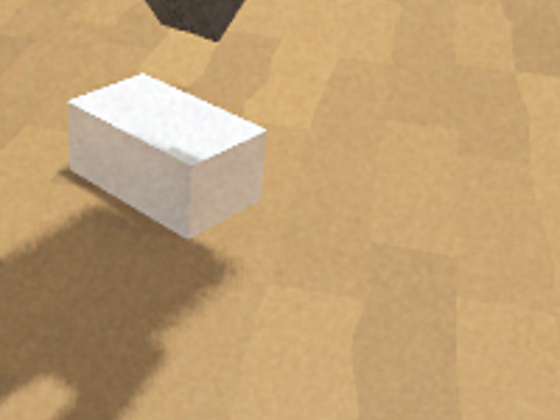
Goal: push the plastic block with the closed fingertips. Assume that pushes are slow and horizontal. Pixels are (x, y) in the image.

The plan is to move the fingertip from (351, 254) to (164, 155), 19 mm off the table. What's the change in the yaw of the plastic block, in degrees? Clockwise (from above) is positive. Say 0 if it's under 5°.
13
